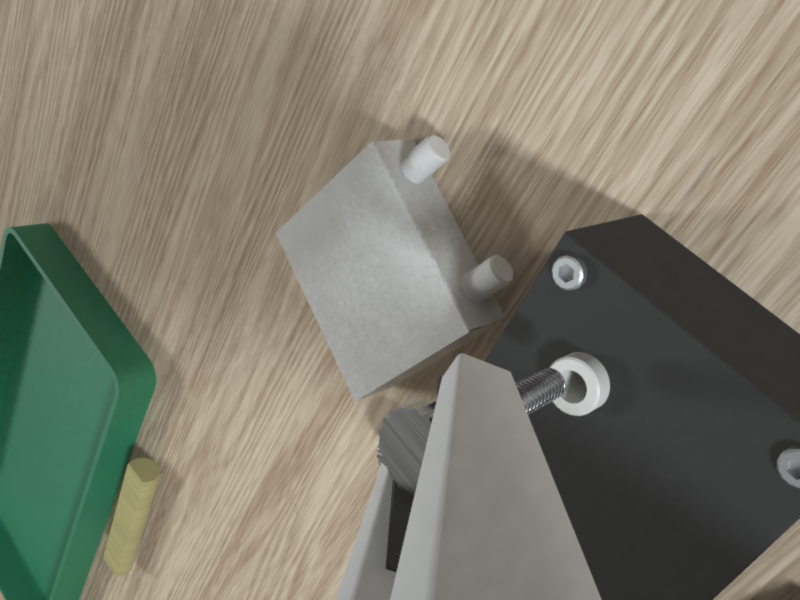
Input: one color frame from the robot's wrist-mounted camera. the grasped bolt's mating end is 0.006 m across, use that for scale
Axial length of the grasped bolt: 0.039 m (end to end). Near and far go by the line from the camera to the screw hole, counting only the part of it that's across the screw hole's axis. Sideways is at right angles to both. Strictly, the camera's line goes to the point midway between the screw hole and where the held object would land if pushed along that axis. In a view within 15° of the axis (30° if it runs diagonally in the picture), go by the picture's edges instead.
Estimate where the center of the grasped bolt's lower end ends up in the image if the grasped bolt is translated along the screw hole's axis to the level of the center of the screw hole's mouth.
(571, 373)

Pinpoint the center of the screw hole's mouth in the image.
(571, 386)

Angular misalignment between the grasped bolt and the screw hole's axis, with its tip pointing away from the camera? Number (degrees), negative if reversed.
-1

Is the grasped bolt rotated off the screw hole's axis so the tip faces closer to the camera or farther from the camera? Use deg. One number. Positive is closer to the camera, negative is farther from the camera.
+1

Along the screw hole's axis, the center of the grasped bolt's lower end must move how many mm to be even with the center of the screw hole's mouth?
7.0 mm

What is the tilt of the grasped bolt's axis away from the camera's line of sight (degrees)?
36

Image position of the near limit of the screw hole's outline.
(584, 380)

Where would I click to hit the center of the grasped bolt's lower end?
(552, 382)

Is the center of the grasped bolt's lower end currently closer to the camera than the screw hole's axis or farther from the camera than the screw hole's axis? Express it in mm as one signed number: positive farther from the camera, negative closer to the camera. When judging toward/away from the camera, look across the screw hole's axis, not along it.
-1.4

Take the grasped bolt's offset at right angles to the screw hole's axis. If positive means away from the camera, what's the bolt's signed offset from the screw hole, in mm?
-1.4 mm

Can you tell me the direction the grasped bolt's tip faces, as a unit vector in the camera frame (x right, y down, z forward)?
[0.67, -0.20, 0.72]
